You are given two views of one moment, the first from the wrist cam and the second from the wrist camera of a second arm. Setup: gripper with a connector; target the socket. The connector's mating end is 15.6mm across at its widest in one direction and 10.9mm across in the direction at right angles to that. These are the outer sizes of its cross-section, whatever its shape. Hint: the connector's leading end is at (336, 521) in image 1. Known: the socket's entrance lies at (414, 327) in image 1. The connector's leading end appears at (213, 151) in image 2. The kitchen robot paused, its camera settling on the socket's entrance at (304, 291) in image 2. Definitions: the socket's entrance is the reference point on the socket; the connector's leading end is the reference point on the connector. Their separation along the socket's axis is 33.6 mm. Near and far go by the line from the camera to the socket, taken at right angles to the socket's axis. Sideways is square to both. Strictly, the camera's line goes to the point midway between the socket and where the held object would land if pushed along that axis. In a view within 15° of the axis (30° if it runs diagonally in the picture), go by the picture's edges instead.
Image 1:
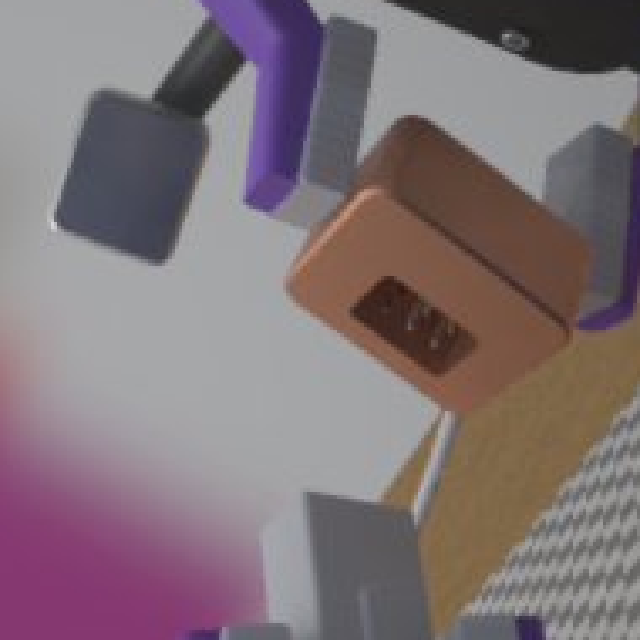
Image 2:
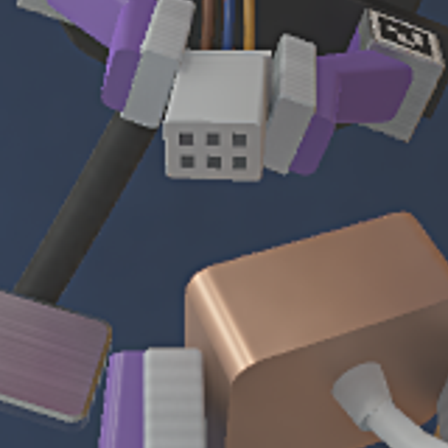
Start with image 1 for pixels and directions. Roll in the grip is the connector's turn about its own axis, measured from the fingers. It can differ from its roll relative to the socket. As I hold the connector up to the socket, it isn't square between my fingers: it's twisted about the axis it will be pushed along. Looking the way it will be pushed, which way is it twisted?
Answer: Clockwise
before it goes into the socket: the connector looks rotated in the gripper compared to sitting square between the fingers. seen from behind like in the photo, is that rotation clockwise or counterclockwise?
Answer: clockwise
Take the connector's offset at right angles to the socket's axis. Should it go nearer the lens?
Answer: No
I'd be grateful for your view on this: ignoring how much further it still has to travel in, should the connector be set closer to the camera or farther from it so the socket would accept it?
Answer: farther
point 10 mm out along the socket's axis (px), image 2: (274, 241)
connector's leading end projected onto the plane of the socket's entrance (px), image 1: (423, 320)
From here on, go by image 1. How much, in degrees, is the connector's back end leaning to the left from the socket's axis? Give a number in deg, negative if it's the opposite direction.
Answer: -29
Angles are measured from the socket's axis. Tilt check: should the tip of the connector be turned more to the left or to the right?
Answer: right
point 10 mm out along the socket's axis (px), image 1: (391, 381)
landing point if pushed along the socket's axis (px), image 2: (303, 302)
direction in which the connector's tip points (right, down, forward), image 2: [-0.29, 0.54, -0.79]
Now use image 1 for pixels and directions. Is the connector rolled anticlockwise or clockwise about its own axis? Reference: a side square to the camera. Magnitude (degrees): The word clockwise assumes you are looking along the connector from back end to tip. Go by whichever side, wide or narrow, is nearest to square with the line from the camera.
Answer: 36° clockwise
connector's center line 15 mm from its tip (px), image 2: (220, 106)
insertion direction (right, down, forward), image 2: [0.20, 0.64, -0.74]
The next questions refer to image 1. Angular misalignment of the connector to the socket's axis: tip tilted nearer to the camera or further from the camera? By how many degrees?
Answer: 1° further
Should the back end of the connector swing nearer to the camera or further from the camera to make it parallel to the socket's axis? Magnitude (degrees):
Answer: 1° further
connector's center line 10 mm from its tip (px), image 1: (347, 598)
